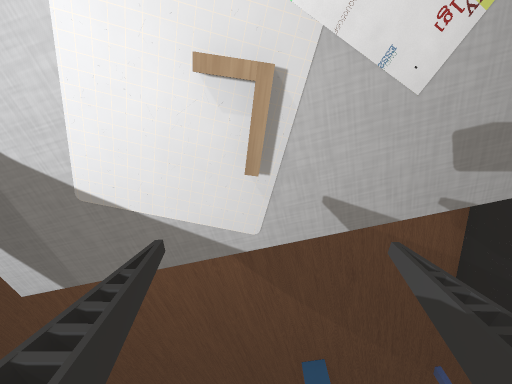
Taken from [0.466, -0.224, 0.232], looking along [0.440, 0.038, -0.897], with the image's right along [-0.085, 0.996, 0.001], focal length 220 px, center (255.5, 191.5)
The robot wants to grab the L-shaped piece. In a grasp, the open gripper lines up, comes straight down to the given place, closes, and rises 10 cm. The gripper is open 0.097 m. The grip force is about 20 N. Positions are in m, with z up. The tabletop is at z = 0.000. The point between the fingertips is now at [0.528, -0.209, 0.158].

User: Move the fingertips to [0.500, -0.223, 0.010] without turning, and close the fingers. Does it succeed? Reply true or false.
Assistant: true
